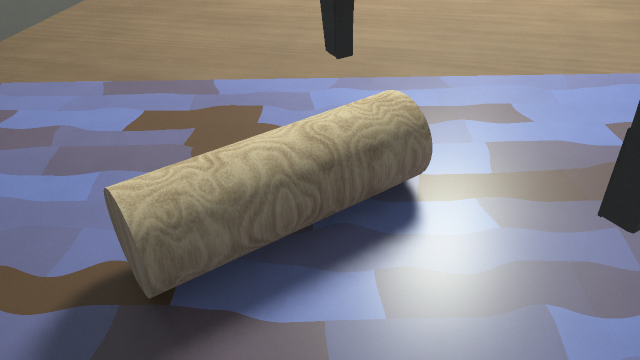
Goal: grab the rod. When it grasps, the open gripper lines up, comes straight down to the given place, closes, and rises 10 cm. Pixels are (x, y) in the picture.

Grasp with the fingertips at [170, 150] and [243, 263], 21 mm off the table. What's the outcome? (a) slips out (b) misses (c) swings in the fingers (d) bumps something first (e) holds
e
